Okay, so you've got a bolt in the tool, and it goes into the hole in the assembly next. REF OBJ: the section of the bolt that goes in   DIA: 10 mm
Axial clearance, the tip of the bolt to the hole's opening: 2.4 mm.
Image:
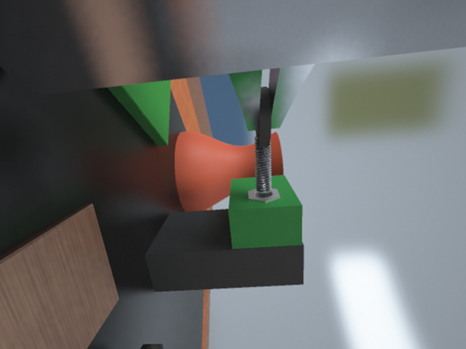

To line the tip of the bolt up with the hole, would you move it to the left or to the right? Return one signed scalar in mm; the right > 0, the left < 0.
-0.2

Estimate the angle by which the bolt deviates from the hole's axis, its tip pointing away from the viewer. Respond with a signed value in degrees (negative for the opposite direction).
1.2

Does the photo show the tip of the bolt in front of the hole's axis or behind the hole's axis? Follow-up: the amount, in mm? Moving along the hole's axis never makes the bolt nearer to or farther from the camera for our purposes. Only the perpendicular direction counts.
0.1 mm in front

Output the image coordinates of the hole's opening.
[263, 193]

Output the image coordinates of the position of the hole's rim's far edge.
[263, 190]

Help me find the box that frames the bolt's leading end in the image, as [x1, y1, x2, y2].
[256, 187, 271, 193]

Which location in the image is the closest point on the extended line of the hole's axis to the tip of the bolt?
[263, 190]

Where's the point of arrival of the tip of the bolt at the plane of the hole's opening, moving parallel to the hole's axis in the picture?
[263, 193]

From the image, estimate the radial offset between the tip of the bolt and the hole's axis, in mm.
0.2
